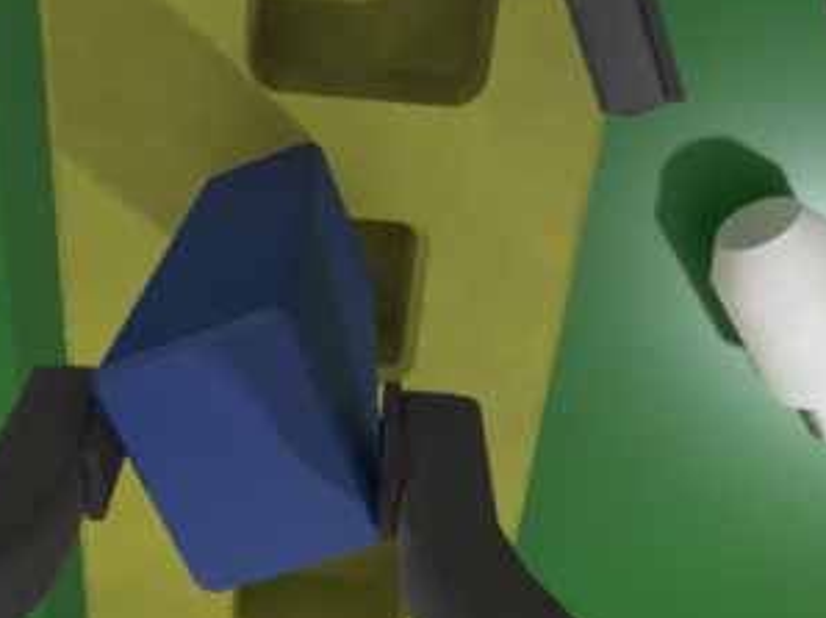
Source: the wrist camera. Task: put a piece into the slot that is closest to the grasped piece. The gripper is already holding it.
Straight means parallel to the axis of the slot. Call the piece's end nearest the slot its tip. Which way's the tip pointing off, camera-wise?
Away from the camera.

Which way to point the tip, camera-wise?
Toward the camera.

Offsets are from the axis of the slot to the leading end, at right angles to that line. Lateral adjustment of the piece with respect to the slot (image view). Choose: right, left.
Right

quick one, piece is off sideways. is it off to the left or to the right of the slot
to the left

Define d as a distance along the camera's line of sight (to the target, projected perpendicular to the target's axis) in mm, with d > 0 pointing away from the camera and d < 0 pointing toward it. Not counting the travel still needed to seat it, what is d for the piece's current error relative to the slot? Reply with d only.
-11

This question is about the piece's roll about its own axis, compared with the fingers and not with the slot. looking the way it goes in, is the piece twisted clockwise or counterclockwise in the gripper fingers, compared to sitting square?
counterclockwise

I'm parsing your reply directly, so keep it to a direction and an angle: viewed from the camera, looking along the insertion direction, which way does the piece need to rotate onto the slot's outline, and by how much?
clockwise 25°

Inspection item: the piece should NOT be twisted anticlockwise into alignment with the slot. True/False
True
